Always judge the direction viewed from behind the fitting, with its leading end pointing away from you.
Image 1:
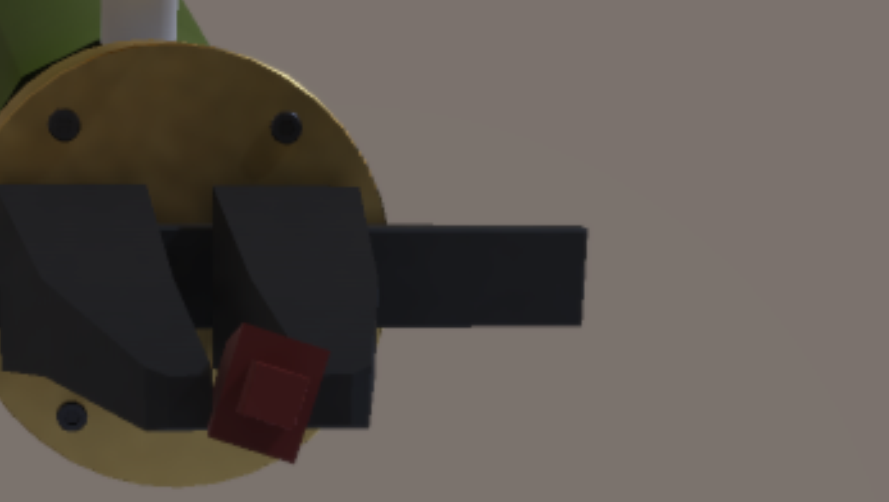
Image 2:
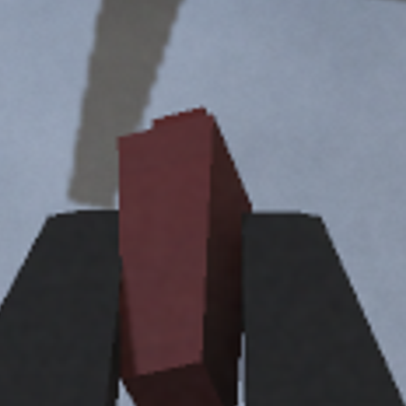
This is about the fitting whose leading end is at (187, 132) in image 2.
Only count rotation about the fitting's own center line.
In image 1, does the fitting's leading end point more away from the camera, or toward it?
toward
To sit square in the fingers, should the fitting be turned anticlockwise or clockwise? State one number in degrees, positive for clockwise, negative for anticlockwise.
18
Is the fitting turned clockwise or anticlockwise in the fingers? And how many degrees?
anticlockwise, 18°
